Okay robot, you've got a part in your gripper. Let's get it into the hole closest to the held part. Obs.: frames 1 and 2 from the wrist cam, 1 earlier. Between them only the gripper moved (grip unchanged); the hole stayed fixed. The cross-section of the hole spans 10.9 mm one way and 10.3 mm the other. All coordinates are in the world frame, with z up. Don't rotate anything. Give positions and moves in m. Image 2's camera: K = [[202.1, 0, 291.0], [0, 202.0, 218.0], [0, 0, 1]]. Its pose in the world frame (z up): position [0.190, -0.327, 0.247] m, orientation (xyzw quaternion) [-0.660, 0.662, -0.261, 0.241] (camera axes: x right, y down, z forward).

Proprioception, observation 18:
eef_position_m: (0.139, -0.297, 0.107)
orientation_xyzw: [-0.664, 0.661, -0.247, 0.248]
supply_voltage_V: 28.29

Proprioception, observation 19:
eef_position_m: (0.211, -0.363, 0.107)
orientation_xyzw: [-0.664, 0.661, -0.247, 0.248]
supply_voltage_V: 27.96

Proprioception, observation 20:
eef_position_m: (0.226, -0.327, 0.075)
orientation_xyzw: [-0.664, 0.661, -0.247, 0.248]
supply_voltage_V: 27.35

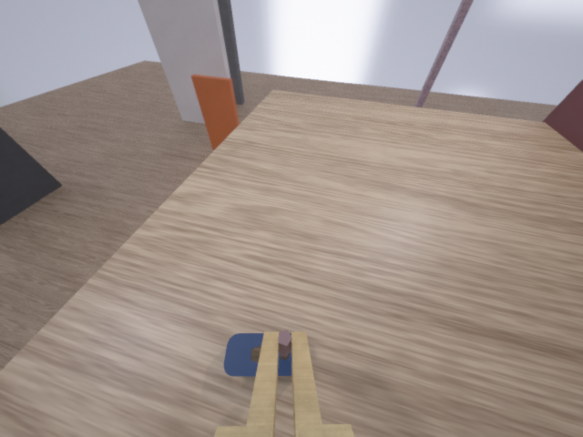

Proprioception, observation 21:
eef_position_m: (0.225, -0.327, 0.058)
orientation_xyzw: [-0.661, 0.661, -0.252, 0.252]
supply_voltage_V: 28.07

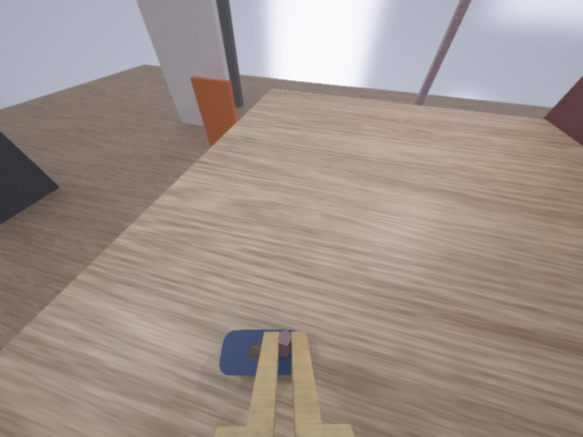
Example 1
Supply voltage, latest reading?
28.07 V
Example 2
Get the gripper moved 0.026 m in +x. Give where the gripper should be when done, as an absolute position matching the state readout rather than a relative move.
(0.251, -0.327, 0.058)
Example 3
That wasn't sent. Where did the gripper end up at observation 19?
(0.211, -0.363, 0.107)
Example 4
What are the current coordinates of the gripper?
(0.225, -0.327, 0.058)
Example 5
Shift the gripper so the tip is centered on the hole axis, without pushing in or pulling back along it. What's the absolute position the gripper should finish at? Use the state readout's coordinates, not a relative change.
(0.225, -0.327, 0.058)
